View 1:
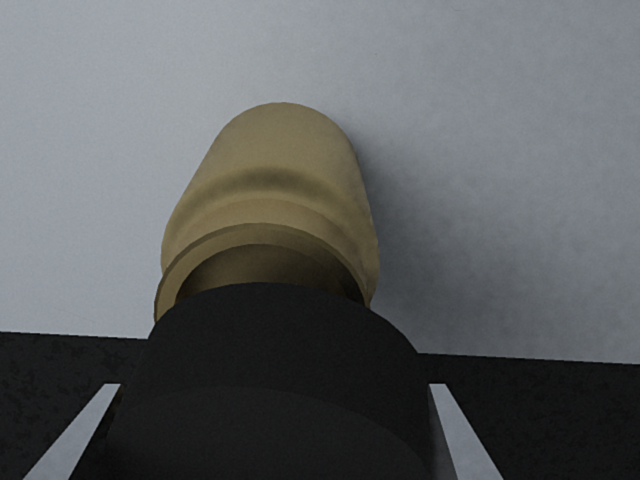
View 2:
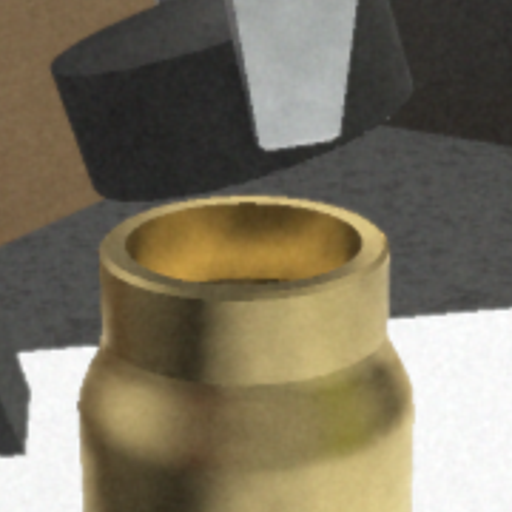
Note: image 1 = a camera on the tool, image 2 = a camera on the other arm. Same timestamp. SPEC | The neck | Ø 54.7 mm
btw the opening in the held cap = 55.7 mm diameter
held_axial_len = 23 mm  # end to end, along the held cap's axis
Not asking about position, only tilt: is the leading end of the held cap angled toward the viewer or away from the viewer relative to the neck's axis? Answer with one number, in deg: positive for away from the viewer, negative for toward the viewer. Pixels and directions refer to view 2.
-2
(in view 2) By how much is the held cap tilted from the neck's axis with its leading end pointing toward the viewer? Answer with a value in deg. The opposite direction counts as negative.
+2
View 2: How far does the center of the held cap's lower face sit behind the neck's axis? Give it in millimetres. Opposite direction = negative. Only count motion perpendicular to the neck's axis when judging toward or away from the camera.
-6.2
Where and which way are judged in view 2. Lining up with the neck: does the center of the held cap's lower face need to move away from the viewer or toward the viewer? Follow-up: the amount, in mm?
Away, 6.2 mm
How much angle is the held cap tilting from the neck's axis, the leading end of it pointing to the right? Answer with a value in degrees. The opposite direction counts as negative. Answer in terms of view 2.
+17
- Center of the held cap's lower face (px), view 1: (284, 381)
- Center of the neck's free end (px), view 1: (262, 324)
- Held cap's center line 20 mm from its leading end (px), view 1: (269, 468)
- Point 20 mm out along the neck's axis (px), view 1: (255, 374)
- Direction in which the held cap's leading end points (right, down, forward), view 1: [0.10, -0.65, 0.76]
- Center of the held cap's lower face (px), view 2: (252, 134)
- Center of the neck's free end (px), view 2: (244, 240)
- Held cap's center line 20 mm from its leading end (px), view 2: (218, 29)
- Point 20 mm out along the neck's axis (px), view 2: (242, 139)
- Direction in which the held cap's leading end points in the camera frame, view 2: [0.30, 0.90, 0.31]
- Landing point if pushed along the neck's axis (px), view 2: (253, 252)
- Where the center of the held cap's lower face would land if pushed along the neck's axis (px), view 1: (288, 324)
